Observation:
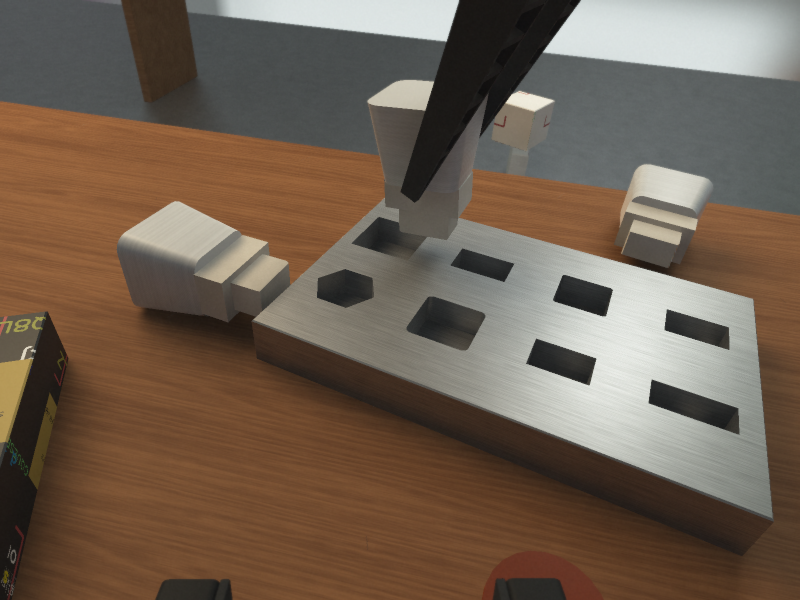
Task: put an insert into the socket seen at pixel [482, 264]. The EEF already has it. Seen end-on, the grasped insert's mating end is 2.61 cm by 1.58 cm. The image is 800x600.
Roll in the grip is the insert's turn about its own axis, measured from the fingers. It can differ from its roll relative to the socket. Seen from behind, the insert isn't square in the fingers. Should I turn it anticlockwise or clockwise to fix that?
clockwise

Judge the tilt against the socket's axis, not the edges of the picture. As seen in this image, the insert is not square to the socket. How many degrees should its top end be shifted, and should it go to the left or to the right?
5 degrees, to the right

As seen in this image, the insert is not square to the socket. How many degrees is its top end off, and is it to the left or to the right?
5 degrees, to the left

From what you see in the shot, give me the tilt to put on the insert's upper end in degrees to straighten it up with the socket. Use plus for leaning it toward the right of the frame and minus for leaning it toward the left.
5°

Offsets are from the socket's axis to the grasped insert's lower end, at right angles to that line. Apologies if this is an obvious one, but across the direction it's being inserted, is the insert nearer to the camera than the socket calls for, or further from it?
further

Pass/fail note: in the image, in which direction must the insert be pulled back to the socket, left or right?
Right

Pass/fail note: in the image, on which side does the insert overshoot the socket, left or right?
Left

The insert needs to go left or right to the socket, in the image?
Right
